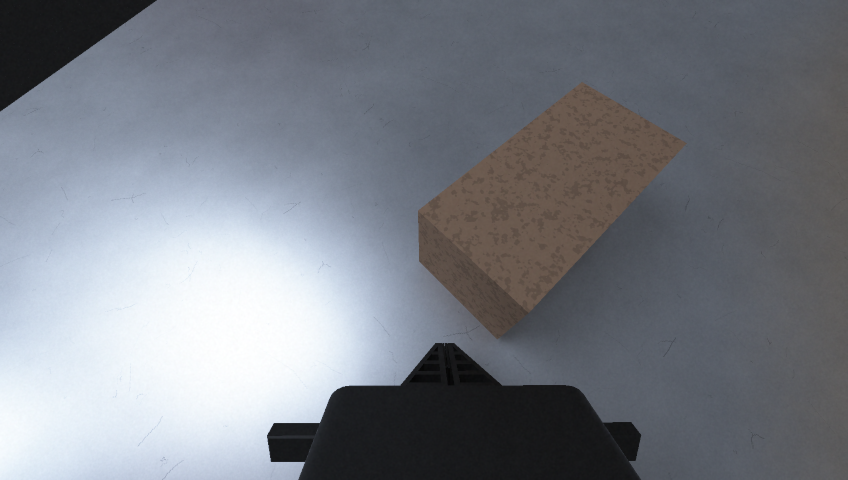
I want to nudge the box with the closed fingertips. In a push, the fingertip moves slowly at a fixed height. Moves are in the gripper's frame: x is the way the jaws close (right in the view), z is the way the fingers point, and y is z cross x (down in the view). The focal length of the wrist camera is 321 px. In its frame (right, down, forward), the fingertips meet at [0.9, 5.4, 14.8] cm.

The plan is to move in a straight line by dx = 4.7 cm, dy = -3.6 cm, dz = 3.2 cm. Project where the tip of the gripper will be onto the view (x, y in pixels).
[529, 260]

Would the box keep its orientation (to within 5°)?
No

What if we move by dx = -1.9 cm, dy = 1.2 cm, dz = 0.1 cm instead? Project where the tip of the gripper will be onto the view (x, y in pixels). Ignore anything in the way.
[403, 377]

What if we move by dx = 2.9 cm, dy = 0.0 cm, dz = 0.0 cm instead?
[506, 357]

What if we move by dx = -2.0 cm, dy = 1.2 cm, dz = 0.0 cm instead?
[402, 381]

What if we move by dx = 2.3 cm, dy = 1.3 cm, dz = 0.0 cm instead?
[491, 381]
